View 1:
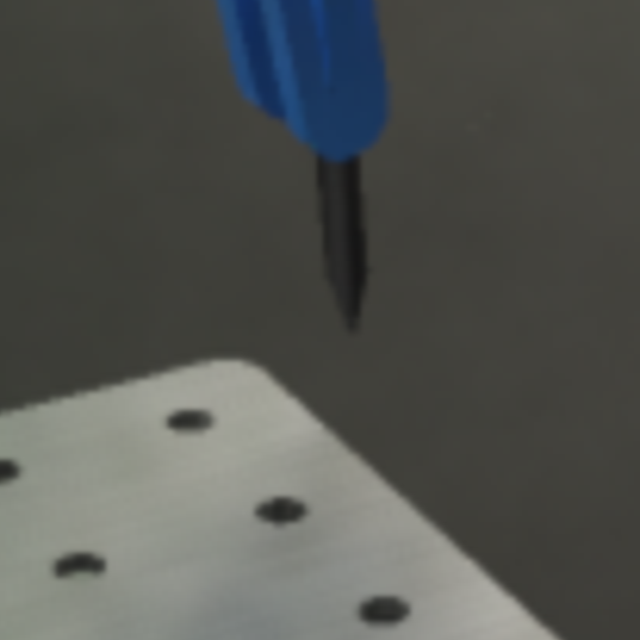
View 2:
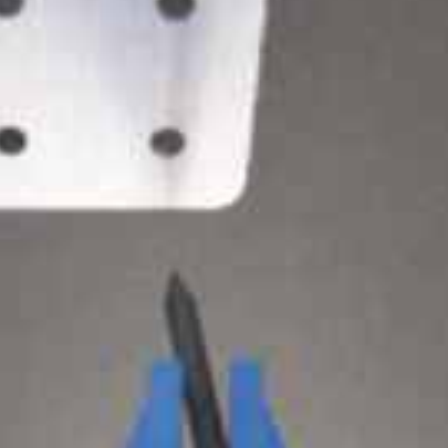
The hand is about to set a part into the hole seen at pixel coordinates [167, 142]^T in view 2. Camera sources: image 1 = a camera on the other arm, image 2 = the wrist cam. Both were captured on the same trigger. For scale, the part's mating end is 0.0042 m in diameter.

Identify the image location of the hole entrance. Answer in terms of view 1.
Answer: (190, 420)
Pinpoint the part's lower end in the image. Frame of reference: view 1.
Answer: (352, 331)
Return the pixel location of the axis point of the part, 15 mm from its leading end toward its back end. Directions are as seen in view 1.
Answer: (339, 187)
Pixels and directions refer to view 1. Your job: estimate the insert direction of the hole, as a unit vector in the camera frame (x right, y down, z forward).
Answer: [0.02, 0.84, 0.54]
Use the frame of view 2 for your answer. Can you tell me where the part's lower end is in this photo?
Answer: (172, 272)
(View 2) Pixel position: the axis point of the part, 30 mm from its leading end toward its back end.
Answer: (208, 437)
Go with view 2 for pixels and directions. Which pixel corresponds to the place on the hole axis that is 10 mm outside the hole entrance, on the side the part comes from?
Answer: (172, 191)
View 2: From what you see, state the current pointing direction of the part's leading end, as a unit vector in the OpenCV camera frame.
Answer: [-0.16, -0.69, 0.70]
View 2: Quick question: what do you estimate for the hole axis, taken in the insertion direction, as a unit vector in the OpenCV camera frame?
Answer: [-0.07, -0.71, 0.70]
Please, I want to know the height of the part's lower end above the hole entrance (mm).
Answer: 4.3 mm
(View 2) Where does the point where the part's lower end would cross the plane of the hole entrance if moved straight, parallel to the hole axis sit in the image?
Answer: (171, 252)
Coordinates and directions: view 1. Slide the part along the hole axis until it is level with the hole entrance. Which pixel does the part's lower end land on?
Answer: (353, 371)
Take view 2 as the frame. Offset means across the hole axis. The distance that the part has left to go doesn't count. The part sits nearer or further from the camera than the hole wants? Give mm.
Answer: Further, 18.5 mm.
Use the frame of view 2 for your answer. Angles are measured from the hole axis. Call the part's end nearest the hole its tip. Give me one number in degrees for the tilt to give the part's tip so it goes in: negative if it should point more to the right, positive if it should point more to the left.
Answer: -5.0°
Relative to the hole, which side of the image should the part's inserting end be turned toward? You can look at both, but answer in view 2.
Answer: Right
